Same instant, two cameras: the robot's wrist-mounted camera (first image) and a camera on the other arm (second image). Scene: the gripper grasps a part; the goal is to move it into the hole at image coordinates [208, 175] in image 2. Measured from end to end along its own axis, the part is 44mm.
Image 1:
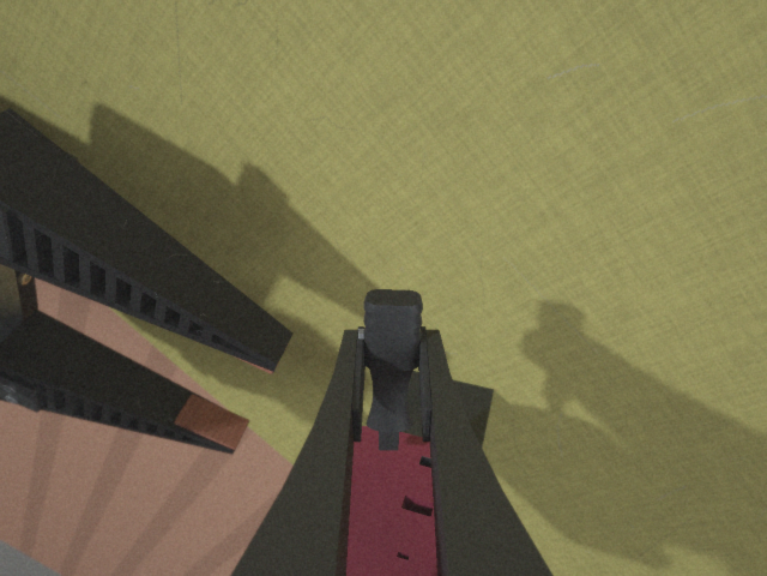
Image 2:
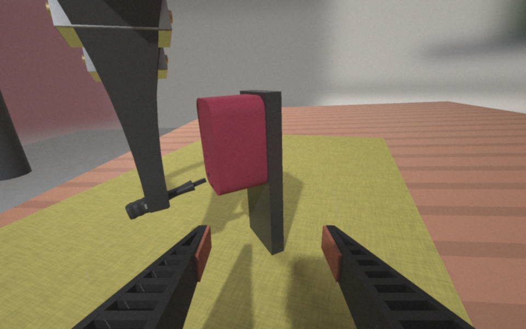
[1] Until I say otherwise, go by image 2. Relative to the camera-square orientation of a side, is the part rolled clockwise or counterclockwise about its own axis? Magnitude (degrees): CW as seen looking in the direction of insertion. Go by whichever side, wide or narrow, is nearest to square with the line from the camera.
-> Can't tell exactly from this view: somewhere between 34° clockwise and 21° counterclockwise. I'd look again from closer, or from another side.
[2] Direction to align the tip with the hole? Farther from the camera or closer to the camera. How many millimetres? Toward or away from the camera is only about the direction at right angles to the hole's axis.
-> farther, 11 mm
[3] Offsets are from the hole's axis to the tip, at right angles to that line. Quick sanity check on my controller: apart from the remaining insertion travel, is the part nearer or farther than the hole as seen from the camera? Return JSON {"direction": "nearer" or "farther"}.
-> {"direction": "nearer"}
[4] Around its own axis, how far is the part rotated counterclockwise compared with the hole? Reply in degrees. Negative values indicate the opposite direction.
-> 18
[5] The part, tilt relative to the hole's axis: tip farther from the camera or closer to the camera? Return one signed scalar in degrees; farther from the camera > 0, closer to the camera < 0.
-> -3
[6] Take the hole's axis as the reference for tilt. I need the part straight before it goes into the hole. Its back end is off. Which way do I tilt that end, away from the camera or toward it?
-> Toward the camera.
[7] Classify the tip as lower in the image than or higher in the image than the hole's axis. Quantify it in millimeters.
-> lower, 2 mm
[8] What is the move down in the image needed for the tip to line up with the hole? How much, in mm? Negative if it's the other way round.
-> -2
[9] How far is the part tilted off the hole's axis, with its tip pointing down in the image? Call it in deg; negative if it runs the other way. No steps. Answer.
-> -11
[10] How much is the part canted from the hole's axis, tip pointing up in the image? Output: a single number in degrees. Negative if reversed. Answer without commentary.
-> 11
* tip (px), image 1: x=388, y=447
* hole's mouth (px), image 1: x=430, y=462
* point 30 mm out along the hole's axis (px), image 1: x=436, y=384
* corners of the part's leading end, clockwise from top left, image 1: x=378, y=443, x=398, y=444, x=398, y=450, x=378, y=450
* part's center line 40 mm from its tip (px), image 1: x=393, y=311
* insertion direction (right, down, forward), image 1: [0.00, 0.79, 0.61]
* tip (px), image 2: x=205, y=179
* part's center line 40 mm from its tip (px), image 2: x=136, y=208
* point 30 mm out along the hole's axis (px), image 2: x=160, y=185
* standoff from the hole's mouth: 5 mm
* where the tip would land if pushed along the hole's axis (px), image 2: x=213, y=178
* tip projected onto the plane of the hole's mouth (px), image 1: x=388, y=458
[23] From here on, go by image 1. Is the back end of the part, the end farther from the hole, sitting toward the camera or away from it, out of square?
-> Away from it
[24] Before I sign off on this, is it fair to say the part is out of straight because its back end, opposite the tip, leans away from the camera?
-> Yes
